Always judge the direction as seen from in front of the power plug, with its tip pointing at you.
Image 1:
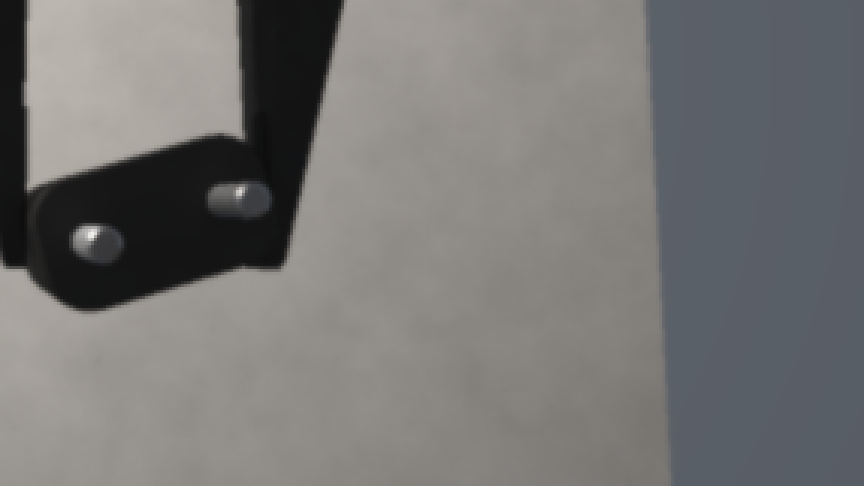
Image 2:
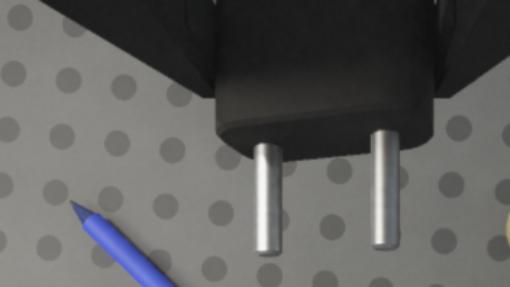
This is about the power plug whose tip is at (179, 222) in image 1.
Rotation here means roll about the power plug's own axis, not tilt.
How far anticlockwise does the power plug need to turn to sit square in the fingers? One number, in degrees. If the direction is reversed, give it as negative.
-17
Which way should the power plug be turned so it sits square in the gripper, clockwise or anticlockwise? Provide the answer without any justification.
Clockwise
